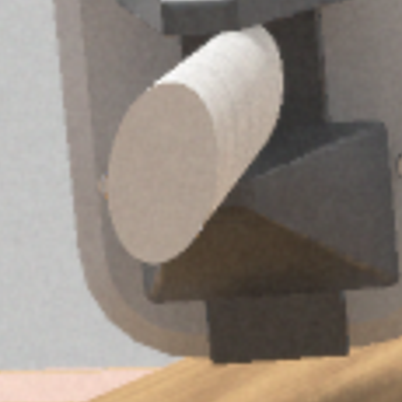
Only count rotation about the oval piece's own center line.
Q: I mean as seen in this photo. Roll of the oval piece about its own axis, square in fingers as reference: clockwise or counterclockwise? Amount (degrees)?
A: Clockwise, 14 degrees
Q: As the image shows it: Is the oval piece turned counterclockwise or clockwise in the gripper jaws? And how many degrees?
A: Clockwise, 14 degrees
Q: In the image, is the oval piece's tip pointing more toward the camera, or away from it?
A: Toward
